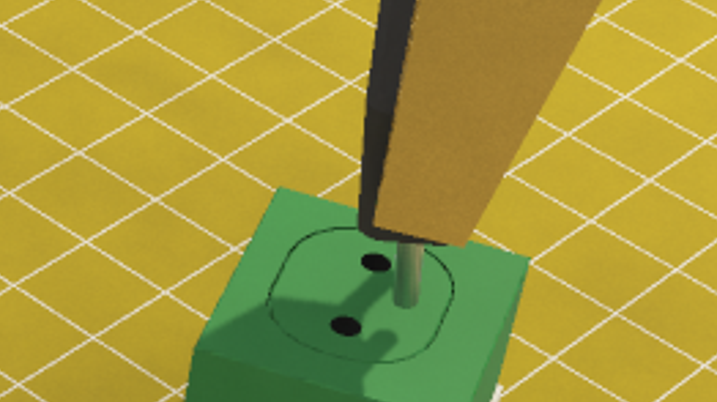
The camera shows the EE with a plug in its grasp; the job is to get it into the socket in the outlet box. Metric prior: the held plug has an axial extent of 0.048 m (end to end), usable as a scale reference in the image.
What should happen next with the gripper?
Tilt the plug's back end 6° to the right and 8° further from the camera, pivoting on its bottom. Turn it 11° clockwise, as seen from its back end. Shift the plug 6.9 mm to the left and 4.2 mm nearer to the camera. Then slide it straight in.
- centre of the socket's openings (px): [361, 294]
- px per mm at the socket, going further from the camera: 3.6
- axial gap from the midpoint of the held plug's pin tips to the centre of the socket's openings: 5.5 mm
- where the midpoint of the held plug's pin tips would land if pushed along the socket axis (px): [404, 287]
